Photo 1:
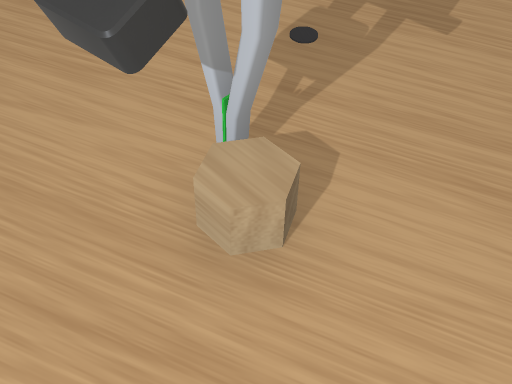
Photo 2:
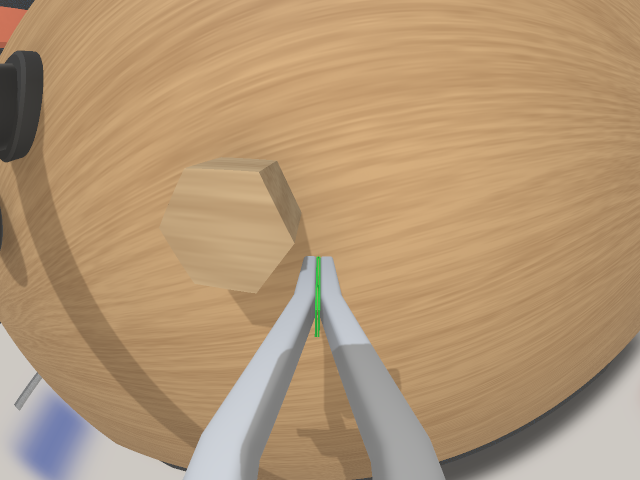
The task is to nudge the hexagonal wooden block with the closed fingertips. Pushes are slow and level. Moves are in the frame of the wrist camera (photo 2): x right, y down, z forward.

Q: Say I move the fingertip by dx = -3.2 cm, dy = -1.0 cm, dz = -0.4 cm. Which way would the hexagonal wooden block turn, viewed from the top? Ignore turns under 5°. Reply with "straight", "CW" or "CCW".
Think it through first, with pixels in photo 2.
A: The push goes from [318, 268] to [244, 246].
In photo 2, it goes mostly left.
The center of mass is at [234, 218]. Projected to the push's height, it's at [238, 214].
The push's line passes below the center of mass.
Pushing left, below the center of mass, turns it clockwise.
Answer: CW

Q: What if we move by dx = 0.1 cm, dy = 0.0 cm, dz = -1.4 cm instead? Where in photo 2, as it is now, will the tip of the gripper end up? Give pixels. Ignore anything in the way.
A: [321, 272]

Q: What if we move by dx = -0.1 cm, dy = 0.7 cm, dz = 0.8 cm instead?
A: [316, 282]

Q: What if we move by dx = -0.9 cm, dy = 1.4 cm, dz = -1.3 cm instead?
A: [295, 306]

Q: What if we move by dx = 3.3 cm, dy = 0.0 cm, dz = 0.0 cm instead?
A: [390, 267]

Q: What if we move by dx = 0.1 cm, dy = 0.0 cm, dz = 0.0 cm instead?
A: [320, 268]

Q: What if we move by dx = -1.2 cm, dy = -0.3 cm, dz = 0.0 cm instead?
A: [290, 261]
